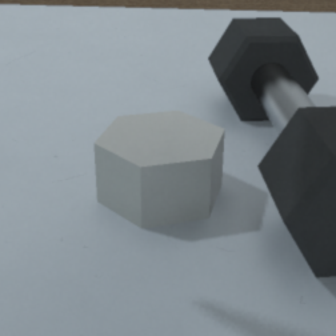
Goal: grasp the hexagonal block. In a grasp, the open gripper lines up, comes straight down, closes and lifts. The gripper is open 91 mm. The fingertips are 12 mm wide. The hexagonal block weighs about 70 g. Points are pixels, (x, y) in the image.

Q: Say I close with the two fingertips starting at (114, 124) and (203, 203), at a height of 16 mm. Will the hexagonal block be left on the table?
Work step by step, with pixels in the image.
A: Way in: clear.
The fingers overlap it by 15 mm from their tips.
Width at the pads: 57 mm
Once gripped, the pads press on it about 10° from head-on.
Weight: about 70 g
Center of mass: (161, 165), 2 mm horizontally from the middle of where it's gripped
The pads can hold that.
Answer: No
